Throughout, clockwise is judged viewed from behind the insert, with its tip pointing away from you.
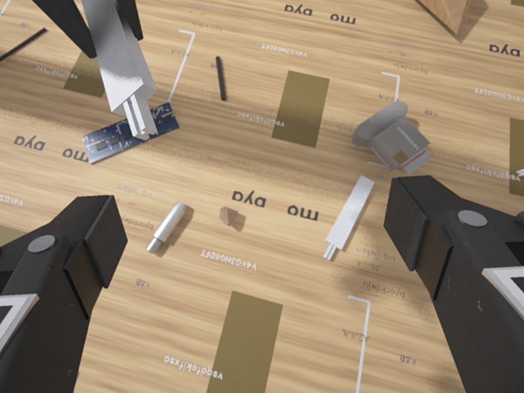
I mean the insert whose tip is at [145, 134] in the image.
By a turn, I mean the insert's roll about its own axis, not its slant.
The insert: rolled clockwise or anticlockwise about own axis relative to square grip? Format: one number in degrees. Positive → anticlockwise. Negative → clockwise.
-26
